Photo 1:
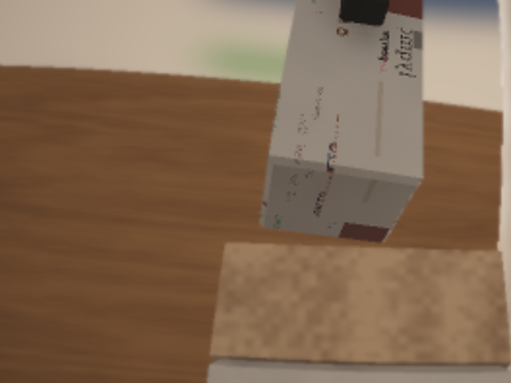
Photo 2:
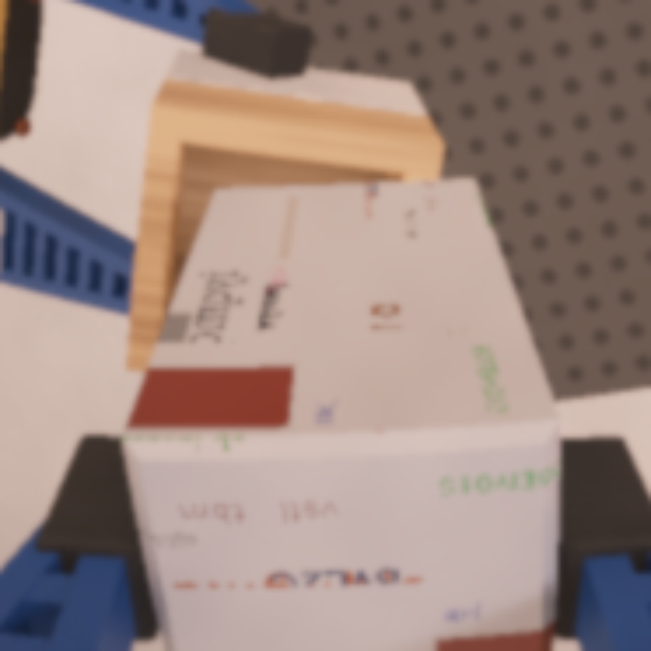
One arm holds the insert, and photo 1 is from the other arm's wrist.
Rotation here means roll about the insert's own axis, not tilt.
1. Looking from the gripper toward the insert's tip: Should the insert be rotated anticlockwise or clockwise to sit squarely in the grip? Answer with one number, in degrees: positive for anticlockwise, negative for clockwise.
-3

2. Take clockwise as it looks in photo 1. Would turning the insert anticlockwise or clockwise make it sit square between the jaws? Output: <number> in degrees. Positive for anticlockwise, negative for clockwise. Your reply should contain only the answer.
3
